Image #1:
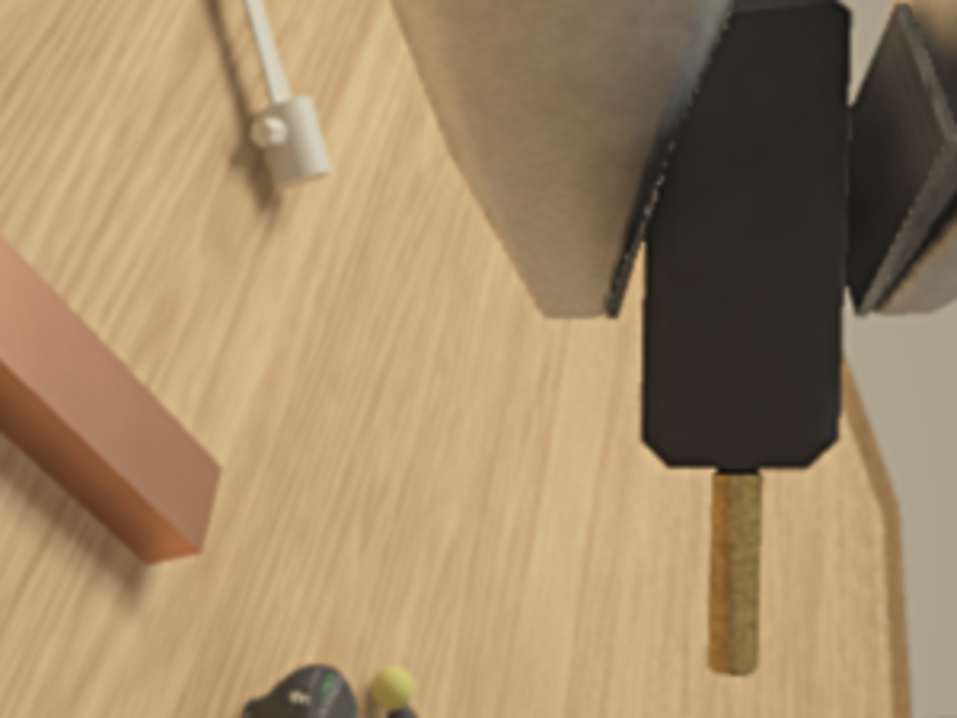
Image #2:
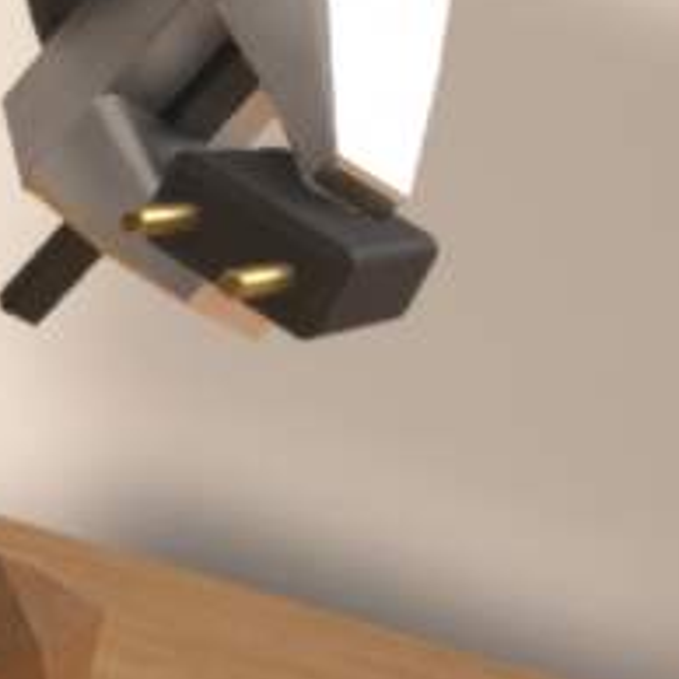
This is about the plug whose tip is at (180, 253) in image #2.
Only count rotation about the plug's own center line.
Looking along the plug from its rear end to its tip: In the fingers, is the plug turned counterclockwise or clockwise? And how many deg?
clockwise, 19°

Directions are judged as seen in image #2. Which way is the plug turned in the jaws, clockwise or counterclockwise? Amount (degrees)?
counterclockwise, 19°
